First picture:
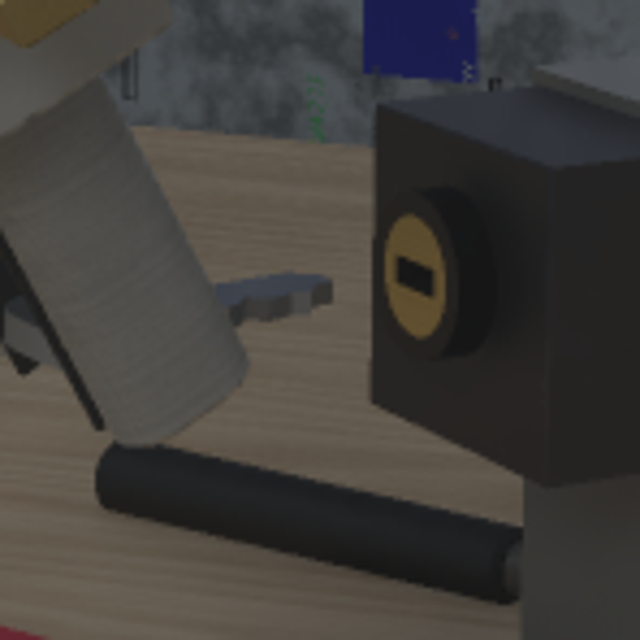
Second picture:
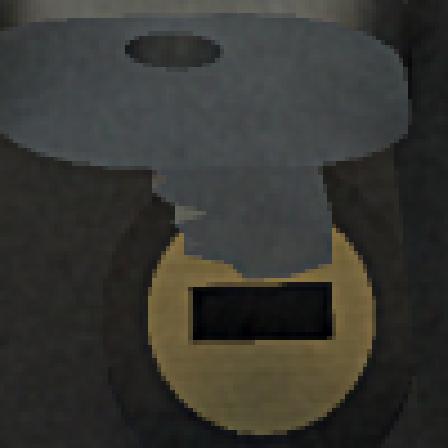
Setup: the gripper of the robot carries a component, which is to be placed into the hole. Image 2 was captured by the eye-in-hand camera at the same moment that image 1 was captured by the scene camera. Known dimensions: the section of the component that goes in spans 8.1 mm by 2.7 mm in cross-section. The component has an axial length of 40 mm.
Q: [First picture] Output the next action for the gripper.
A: Swing the component's rear end 6° farther from the camera, pivoting on its tip. Turn it 3° counterclockwise, as seen from its rear end. Then slide it straight in.
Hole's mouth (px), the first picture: (415, 276)
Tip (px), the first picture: (326, 289)
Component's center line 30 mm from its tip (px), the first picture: (104, 326)
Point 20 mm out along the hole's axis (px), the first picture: (262, 296)
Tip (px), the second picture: (264, 254)
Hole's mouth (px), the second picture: (261, 312)
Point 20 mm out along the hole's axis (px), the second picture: (264, 212)
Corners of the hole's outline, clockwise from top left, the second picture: (189, 286), (330, 282), (334, 339), (190, 343)
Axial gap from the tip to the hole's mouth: 11.6 mm
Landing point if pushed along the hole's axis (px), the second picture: (262, 309)
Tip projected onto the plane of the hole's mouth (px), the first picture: (414, 277)
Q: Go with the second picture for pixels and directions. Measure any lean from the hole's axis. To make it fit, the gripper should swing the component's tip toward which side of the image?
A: Left
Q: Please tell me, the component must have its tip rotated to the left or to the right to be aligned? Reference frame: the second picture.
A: To the left.
